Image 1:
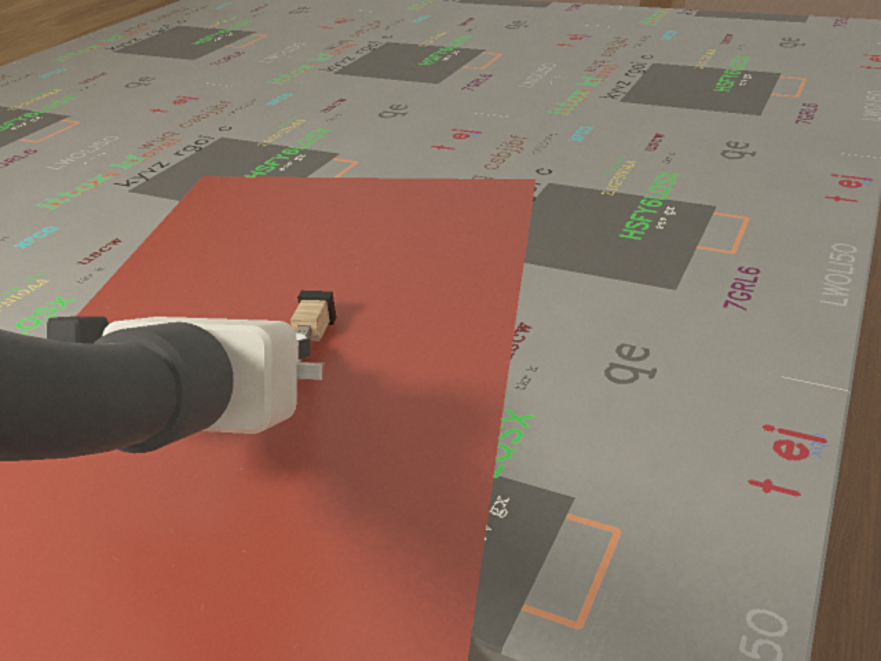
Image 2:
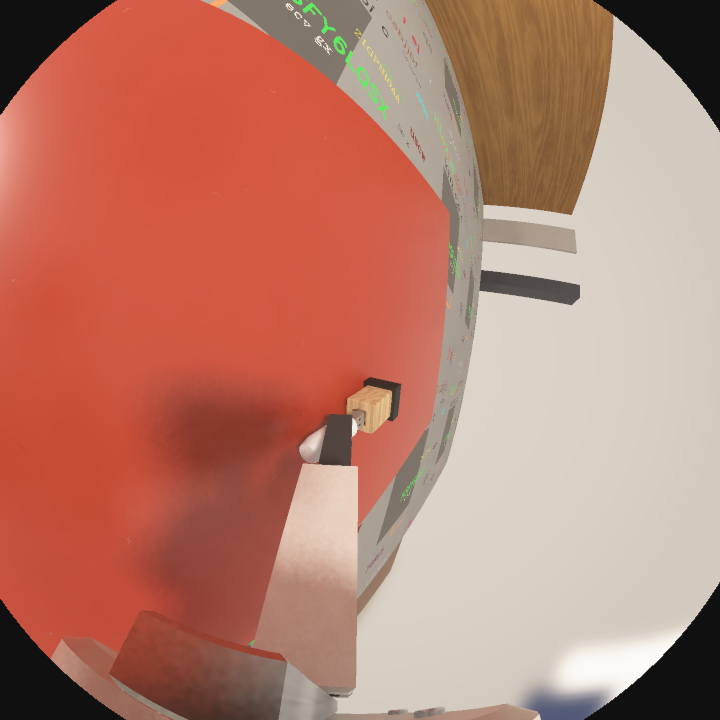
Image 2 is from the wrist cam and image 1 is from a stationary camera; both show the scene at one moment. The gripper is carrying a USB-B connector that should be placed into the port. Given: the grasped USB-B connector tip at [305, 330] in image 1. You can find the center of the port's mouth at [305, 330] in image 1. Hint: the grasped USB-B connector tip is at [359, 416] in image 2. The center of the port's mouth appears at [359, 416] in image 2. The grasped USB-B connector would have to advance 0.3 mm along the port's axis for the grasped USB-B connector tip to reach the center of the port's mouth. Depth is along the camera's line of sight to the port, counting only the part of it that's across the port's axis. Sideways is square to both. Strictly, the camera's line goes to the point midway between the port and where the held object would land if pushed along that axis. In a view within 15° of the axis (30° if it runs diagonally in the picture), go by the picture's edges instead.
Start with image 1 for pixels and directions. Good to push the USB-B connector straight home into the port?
Yes. It's lined up and straight, so push it straight in.
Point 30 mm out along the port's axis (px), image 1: [292, 355]
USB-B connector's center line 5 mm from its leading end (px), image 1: [303, 334]
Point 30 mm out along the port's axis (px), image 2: [329, 439]
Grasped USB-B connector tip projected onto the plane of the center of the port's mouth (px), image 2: [359, 416]
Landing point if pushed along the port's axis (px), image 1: [305, 330]
